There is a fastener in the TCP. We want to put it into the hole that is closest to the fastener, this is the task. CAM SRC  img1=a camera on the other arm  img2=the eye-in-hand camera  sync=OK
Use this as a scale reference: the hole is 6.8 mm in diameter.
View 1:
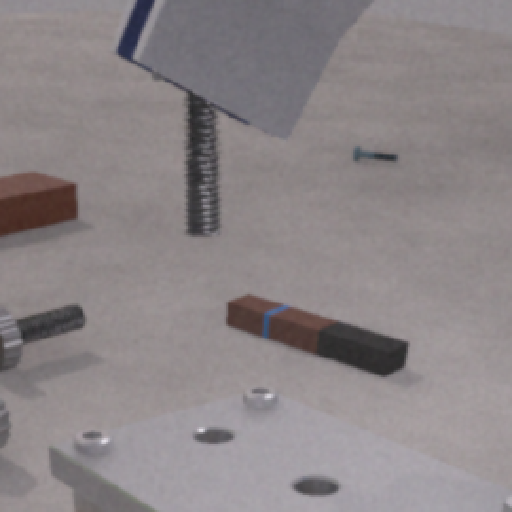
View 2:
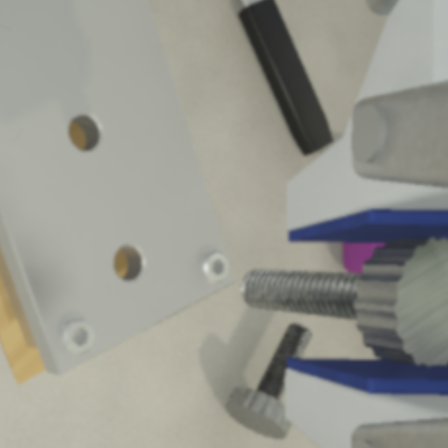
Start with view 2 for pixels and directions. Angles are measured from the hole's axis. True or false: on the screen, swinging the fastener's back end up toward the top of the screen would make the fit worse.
False
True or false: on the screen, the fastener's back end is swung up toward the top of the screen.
False
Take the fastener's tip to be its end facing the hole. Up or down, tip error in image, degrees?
Up 4°
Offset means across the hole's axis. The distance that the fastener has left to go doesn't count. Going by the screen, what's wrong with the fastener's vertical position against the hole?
It's low
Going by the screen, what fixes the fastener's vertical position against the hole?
Bring it higher
